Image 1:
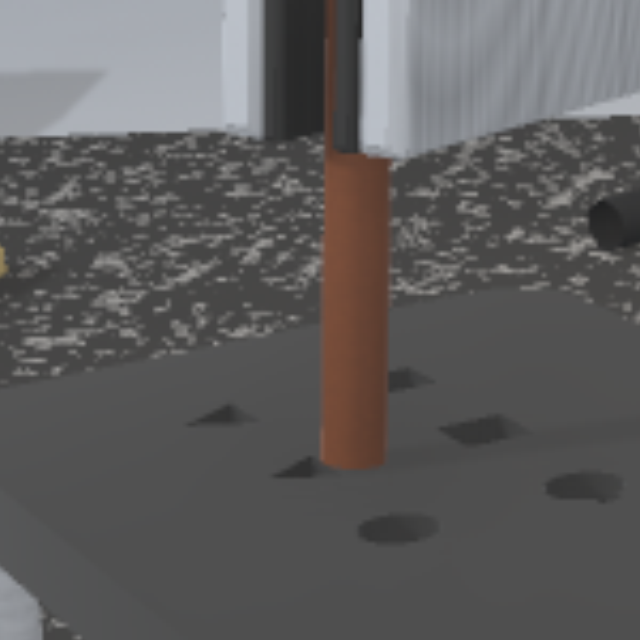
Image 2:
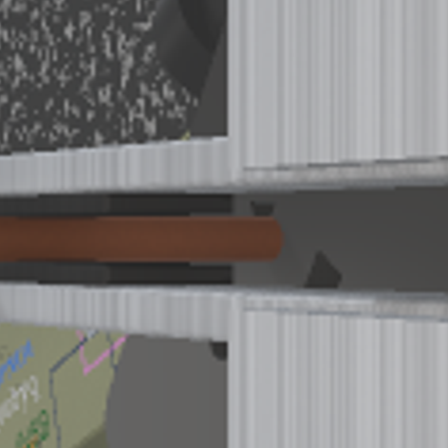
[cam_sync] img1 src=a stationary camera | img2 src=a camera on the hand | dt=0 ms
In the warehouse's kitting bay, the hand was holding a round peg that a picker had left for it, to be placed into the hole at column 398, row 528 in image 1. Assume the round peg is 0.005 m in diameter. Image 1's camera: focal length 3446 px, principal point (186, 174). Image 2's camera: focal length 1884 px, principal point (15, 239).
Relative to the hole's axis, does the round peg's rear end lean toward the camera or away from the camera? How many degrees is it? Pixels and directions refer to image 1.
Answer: away, 2 deg
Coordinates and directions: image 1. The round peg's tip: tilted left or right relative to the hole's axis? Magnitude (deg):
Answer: left, 5 deg
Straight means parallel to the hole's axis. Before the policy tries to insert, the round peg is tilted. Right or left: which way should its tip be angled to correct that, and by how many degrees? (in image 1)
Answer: Right, 5 degrees
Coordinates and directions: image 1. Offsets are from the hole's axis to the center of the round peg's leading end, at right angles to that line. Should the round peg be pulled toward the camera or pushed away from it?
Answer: pulled
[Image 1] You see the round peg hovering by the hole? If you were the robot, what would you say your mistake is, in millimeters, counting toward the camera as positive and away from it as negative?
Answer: -14.8 mm
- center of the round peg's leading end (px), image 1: (353, 459)
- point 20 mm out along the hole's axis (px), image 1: (377, 256)
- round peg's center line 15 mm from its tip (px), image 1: (356, 264)
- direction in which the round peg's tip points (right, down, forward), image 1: [0.00, 0.98, 0.21]
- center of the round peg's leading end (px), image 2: (269, 239)
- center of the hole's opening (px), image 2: (222, 334)
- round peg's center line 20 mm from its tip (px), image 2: (114, 239)
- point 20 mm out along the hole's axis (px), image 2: (65, 328)
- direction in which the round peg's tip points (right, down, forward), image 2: [0.88, 0.00, 0.47]
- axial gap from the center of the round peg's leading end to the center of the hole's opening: 0.4 mm
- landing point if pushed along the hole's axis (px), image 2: (272, 239)
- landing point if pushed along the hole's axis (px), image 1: (354, 464)
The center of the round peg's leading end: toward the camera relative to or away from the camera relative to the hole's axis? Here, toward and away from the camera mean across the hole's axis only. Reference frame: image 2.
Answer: toward
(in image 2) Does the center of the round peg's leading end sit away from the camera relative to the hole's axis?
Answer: no
